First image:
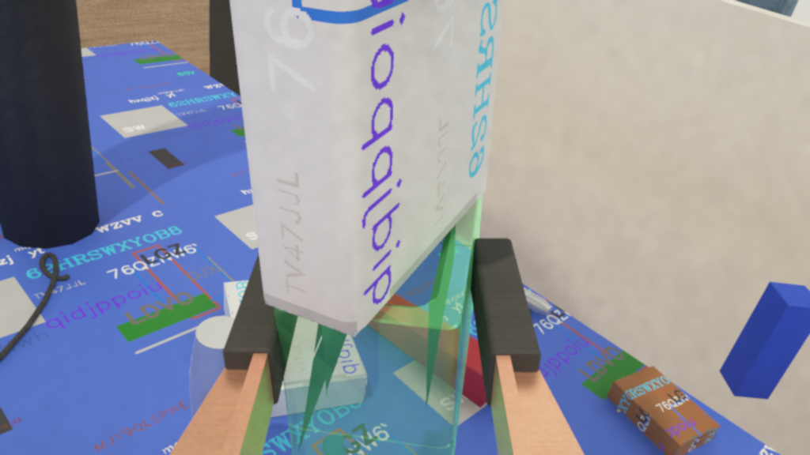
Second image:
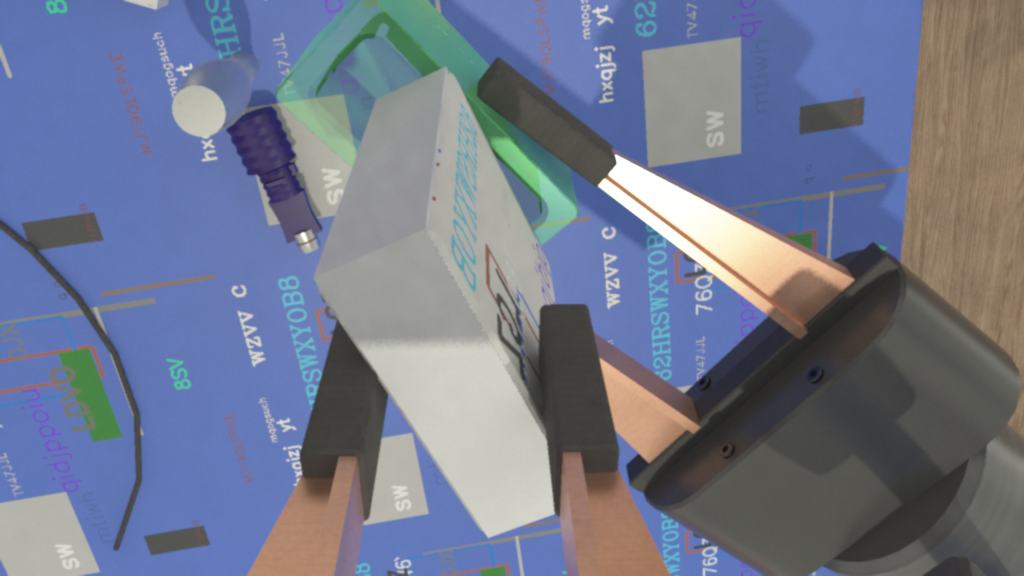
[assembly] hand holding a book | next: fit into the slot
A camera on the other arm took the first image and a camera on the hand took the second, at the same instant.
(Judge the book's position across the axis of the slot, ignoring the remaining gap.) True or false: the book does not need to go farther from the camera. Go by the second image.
True
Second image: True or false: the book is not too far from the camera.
False
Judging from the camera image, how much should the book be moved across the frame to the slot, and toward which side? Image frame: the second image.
9 mm toward the left
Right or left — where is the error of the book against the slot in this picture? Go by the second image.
Right
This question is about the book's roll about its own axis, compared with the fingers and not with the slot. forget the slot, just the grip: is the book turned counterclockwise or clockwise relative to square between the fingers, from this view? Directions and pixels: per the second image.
counterclockwise
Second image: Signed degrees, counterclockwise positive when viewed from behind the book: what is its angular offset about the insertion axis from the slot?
-18
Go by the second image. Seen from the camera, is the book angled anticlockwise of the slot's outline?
No
